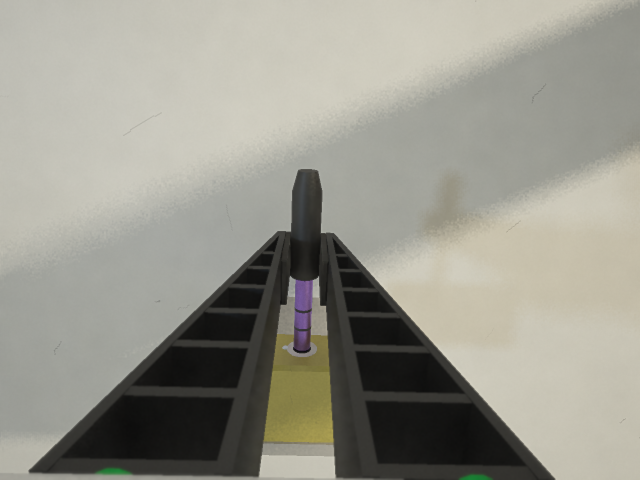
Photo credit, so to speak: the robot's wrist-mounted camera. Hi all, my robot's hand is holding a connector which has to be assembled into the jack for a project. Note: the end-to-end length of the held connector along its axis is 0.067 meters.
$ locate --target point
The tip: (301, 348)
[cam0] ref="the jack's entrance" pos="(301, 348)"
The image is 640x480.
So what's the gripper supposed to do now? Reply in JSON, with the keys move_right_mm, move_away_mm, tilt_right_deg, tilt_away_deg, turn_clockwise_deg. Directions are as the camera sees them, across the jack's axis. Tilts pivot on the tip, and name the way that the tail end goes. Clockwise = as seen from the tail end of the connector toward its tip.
{"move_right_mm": 0.0, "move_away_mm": 0.0, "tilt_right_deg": 0, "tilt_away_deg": 0, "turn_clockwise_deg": 0}
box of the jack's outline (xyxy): [292, 343, 311, 353]
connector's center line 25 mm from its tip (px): (304, 287)
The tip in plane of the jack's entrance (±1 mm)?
yes
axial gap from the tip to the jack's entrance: 0 mm
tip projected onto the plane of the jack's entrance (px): (301, 348)
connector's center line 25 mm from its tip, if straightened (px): (304, 287)
